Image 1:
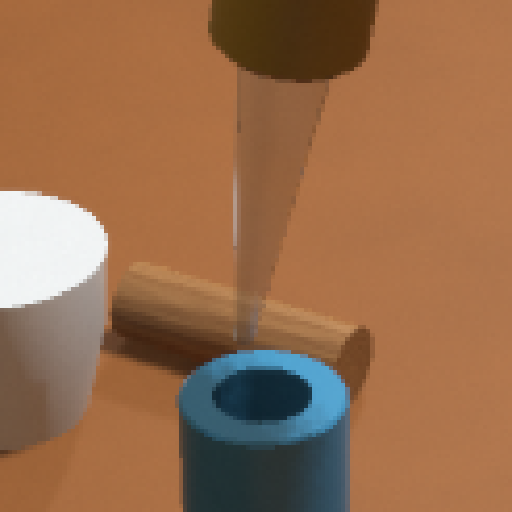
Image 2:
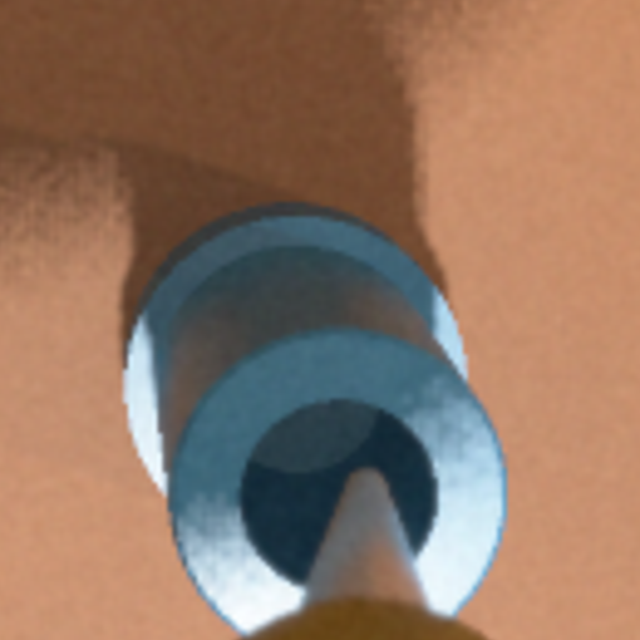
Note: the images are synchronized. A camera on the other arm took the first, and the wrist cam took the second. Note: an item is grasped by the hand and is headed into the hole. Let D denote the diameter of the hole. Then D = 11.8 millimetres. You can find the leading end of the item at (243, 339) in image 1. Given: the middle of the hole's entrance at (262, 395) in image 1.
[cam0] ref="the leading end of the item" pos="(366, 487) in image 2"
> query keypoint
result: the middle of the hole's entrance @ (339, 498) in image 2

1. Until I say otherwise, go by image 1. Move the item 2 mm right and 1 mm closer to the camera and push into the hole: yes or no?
No. Tilt the item's tail end 8° left and 4° farther from the camera, pivoting on its leading end. Then make that move, and guide it straight in.
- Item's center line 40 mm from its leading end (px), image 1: (287, 47)
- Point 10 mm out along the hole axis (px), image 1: (261, 323)
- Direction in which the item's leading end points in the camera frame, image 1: [-0.10, 0.82, 0.57]
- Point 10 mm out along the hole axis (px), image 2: (352, 532)
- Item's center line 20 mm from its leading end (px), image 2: (364, 612)
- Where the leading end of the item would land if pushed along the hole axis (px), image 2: (356, 464)
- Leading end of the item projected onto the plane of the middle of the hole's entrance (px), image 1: (244, 391)
